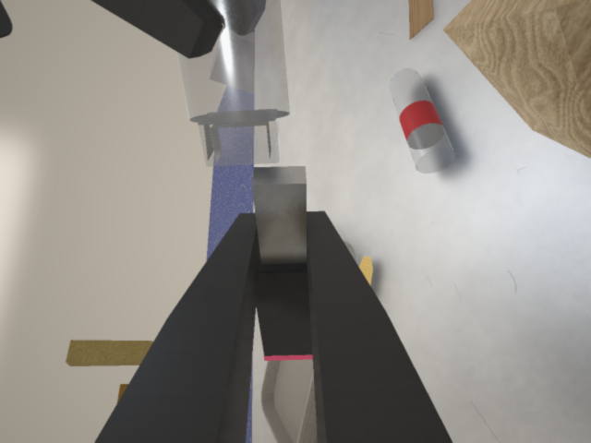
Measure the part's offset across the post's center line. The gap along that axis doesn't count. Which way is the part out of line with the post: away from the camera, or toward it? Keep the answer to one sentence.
It is out of line away from the camera.
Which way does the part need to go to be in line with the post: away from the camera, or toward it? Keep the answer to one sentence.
It needs to go toward the camera.
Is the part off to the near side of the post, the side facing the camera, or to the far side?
far
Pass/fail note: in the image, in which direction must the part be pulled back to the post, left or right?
Right
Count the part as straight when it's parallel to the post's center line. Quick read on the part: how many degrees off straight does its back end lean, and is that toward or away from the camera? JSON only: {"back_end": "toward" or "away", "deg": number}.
{"back_end": "away", "deg": 10.7}
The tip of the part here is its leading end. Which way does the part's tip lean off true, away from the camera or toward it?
Toward
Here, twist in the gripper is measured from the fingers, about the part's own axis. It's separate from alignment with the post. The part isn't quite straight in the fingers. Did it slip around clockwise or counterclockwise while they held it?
It slipped around counterclockwise, 24.5 degrees.
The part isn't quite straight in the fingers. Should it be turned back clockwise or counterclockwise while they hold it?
It should be turned back clockwise, 24.5 degrees.
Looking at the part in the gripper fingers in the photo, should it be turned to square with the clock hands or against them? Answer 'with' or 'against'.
with
